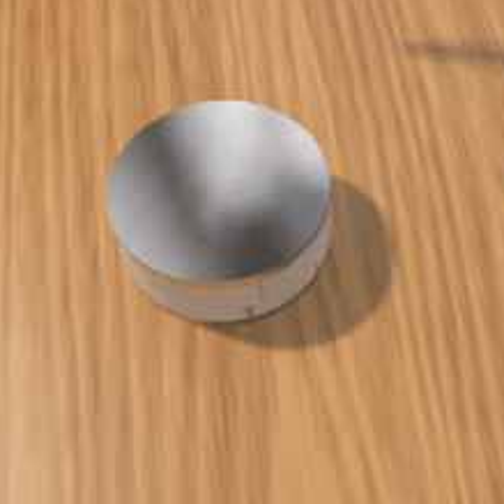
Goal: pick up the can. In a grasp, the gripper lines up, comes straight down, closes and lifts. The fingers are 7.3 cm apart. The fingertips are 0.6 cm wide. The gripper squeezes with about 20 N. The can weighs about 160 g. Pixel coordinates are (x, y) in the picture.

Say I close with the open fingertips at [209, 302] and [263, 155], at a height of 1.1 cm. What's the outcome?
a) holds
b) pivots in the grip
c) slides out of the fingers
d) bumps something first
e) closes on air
d
